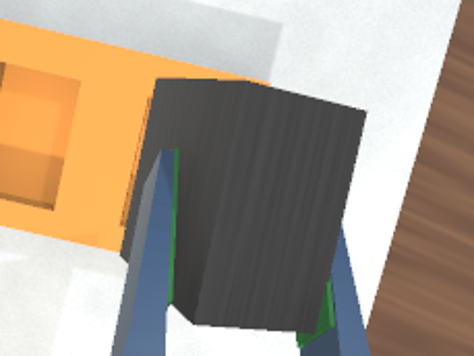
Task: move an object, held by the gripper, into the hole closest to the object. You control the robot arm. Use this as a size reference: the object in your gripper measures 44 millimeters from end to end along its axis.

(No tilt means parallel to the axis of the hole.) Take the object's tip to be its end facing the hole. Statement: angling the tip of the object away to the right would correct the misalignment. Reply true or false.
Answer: true
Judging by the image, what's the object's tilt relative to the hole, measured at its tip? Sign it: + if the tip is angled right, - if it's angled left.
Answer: -22°
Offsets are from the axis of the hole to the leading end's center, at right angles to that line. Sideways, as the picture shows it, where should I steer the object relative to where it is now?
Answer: Further left
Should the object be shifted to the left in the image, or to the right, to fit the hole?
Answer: It should be shifted to the left.
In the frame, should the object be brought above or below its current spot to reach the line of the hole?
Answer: Below
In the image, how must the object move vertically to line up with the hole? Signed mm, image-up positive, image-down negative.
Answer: -6.9 mm
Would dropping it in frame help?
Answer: Yes
